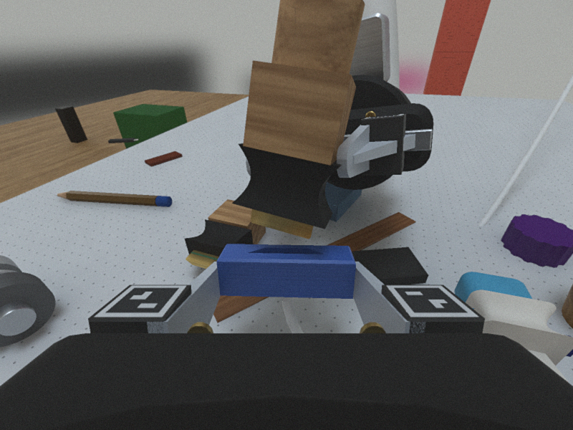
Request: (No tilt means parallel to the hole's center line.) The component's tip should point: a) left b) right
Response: b

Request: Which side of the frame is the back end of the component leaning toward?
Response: Right

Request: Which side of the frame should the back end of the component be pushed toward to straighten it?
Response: Left

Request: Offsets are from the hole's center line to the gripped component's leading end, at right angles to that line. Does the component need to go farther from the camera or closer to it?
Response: Closer to the camera, by 3.7 mm.

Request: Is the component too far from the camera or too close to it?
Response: Too far from the camera, by 3.7 mm.

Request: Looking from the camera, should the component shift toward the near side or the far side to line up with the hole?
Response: Near side

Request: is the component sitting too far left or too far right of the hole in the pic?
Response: too far left

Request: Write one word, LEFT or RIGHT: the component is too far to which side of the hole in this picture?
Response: LEFT

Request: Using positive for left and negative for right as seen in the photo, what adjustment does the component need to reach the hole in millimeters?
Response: -2.1 mm

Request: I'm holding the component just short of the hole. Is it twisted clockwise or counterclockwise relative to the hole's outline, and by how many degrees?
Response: Clockwise, 14.3 degrees.

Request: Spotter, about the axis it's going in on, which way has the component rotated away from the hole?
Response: Clockwise
